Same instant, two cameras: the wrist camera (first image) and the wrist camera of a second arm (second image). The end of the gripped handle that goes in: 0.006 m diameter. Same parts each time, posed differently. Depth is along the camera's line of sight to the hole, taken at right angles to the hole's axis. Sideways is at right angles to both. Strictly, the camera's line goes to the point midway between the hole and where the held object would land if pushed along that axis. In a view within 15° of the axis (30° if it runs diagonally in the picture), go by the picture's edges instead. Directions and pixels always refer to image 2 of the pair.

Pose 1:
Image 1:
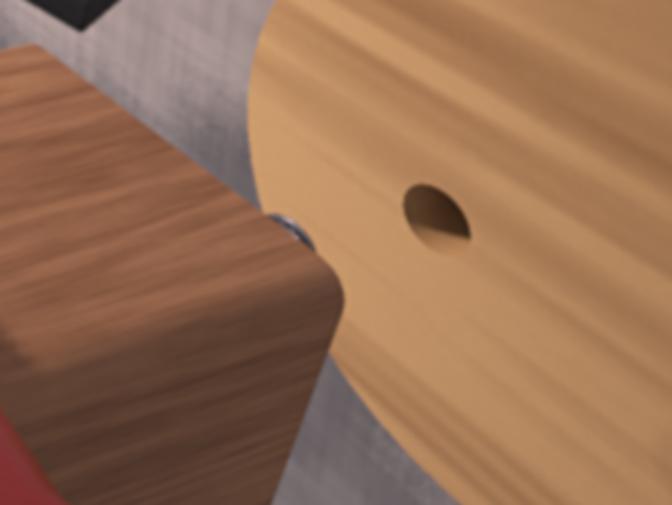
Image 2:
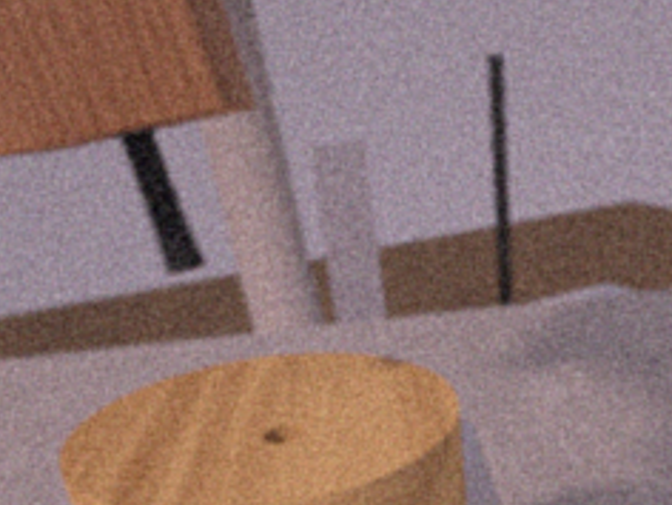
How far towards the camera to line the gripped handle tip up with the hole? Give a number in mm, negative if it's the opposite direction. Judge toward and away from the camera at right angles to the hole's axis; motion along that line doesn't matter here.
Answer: 5.9
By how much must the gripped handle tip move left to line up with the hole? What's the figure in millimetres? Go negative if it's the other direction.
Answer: -8.3
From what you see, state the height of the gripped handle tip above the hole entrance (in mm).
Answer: 24.1

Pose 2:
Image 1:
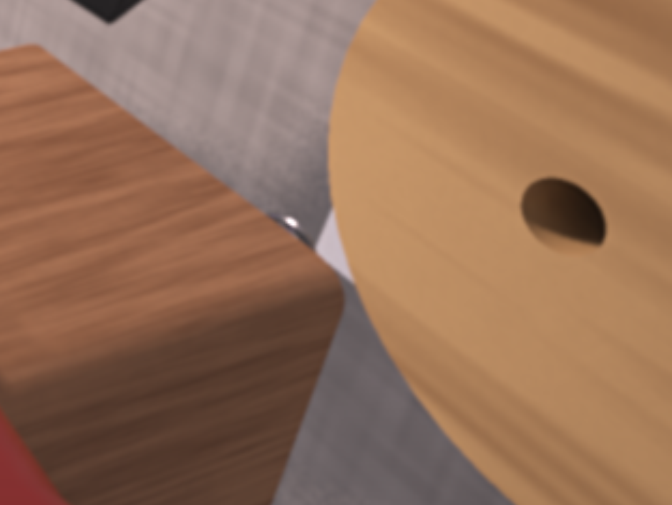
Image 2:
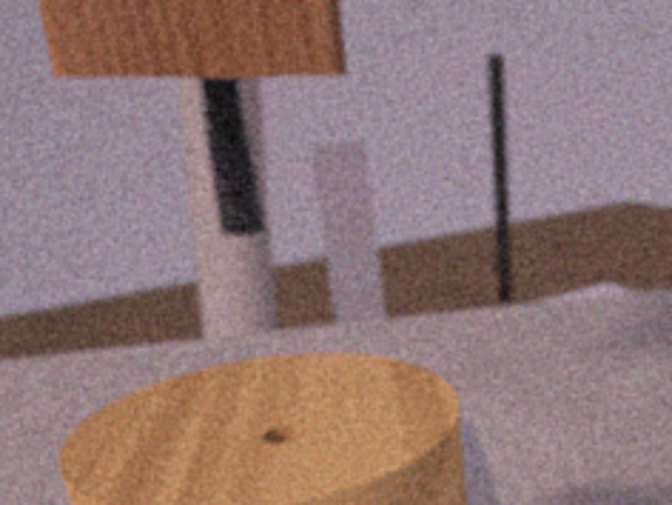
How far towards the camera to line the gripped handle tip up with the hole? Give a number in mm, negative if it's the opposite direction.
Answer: -4.0
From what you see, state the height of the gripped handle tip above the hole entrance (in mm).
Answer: 29.9

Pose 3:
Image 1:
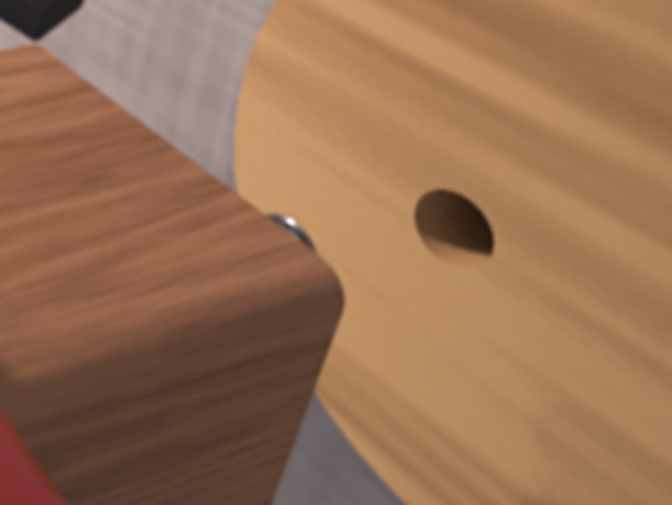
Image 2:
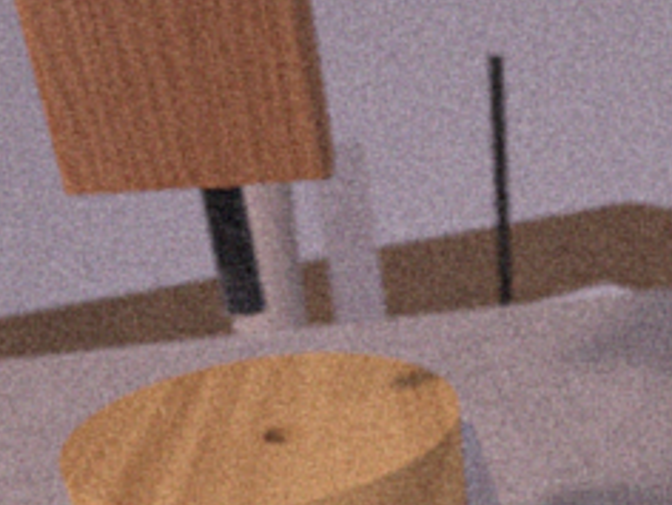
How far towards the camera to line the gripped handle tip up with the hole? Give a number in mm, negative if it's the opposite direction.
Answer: -1.3
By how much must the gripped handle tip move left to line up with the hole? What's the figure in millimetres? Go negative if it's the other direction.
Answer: -1.8
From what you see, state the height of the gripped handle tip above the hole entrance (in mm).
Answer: 19.2

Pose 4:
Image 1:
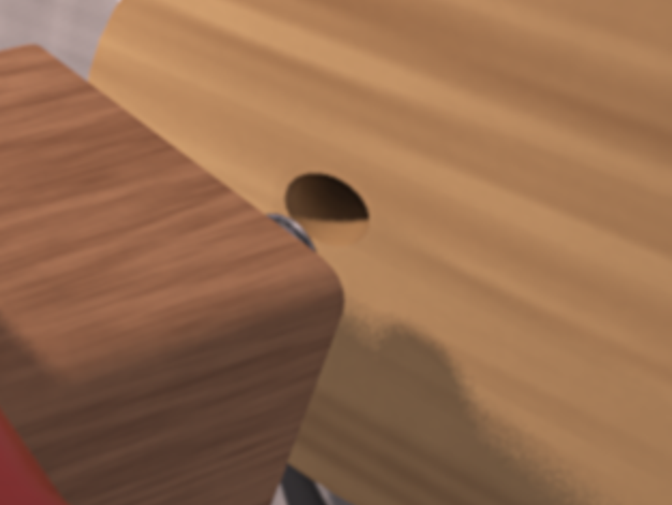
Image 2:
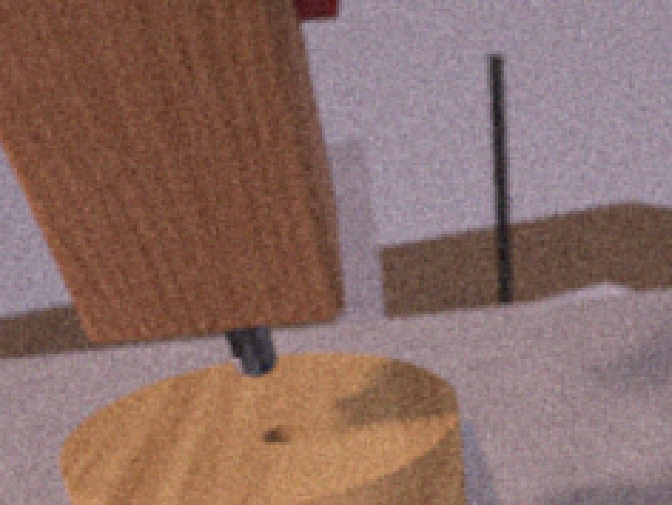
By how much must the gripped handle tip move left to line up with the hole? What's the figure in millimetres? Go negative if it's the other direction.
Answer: -1.8
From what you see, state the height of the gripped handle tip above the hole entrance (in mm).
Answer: 11.1

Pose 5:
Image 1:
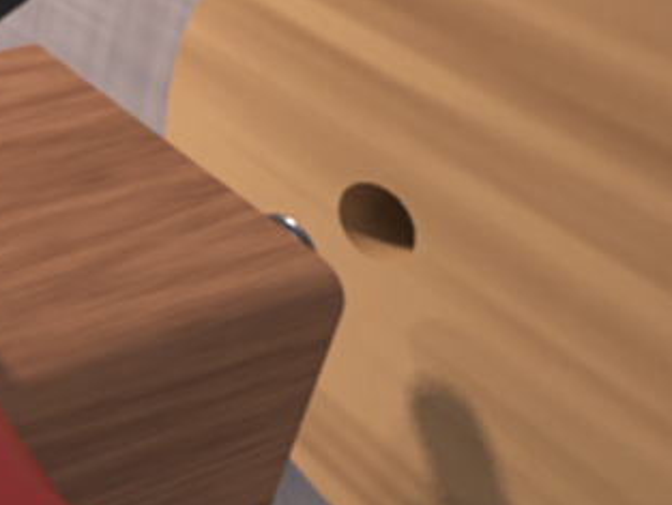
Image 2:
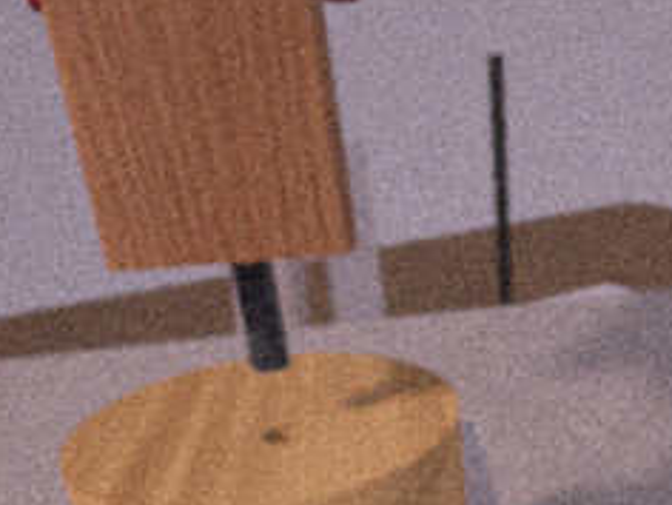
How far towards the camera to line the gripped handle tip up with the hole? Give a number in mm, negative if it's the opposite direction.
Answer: 0.0
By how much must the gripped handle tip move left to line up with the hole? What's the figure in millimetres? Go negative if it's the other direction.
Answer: 0.0
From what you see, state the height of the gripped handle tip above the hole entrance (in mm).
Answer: 10.6
